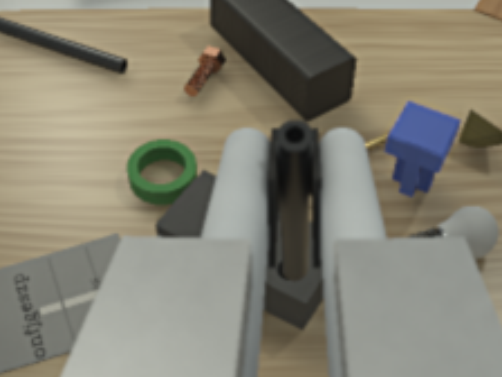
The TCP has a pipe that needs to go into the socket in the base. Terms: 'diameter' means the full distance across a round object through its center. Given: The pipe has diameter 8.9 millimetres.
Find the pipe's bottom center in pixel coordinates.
(294, 269)

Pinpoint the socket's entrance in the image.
(290, 269)

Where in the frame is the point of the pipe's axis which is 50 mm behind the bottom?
(294, 209)

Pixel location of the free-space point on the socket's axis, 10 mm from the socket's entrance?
(291, 255)

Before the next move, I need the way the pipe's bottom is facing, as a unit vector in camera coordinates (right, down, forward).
[0.00, 0.61, 0.79]

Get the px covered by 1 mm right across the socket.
2.6

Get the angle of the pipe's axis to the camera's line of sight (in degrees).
20.2°

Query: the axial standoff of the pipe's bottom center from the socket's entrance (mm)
22.1 mm

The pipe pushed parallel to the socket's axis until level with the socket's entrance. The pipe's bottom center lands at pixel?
(292, 301)

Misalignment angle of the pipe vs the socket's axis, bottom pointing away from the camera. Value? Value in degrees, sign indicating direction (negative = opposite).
12.9

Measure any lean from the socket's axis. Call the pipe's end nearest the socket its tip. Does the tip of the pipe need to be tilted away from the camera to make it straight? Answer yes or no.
no

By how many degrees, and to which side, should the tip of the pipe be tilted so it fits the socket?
1.7° to the left

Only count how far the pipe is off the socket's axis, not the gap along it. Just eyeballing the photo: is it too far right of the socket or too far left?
It's too far right.

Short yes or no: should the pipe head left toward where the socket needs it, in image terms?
Yes

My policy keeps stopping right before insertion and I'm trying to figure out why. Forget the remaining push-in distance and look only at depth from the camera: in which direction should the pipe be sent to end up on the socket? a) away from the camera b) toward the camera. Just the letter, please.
a

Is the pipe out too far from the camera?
No

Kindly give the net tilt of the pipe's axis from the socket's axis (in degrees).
13.0°
